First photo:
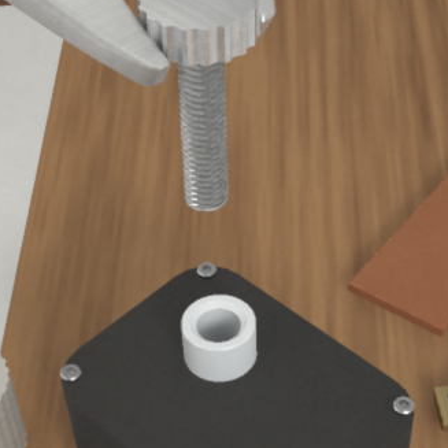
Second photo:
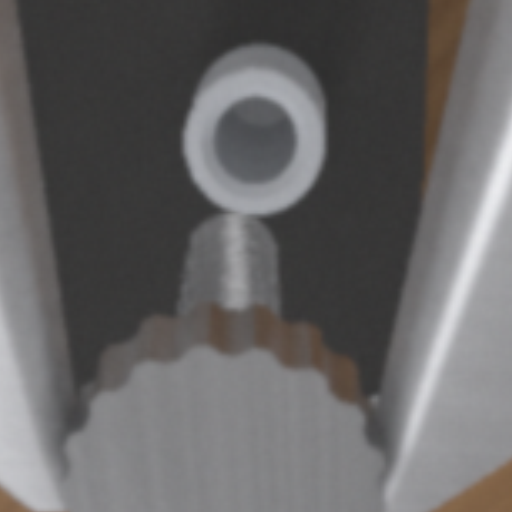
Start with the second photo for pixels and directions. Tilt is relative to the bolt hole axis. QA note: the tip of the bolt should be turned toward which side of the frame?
Right
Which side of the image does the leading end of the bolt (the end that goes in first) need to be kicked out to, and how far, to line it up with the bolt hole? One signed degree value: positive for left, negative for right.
-2°
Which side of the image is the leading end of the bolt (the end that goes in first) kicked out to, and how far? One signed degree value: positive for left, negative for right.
2°
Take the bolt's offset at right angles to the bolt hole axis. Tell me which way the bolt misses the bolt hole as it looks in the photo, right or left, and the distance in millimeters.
Left, 0.8 millimeters
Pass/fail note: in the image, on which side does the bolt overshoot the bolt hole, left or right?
Left
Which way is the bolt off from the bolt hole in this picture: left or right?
left
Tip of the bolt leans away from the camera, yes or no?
Yes
